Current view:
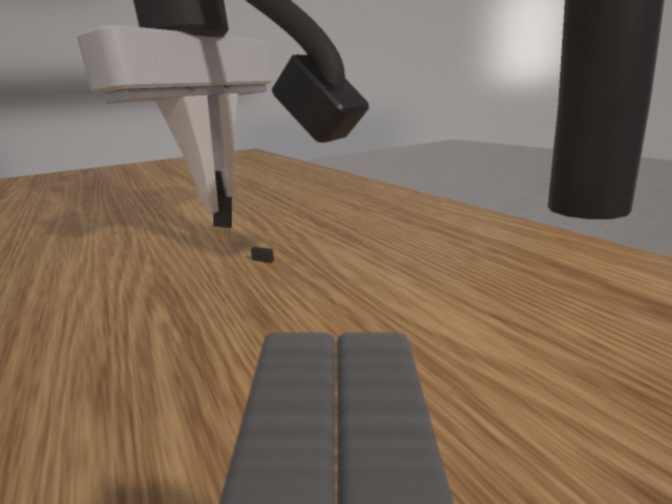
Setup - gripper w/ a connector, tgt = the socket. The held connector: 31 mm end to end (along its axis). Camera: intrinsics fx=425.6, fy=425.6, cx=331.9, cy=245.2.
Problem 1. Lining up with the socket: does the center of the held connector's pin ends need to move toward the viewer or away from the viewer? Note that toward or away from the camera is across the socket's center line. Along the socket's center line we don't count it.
Toward

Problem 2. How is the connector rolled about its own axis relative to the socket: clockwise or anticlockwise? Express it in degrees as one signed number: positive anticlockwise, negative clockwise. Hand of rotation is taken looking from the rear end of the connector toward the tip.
-3

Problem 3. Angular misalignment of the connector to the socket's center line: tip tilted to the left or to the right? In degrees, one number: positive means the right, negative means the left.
-8

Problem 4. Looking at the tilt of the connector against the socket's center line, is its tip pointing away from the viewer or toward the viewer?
Toward

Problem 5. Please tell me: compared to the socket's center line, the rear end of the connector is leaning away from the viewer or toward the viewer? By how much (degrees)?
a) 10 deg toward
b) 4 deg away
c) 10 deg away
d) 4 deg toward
c
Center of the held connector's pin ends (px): x=222, y=237
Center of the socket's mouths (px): x=261, y=248
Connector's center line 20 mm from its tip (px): x=222, y=211
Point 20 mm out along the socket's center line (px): x=258, y=222
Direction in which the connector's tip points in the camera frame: [-0.04, 0.99, 0.15]
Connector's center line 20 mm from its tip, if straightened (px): x=218, y=212
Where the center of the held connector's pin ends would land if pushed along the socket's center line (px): x=223, y=243
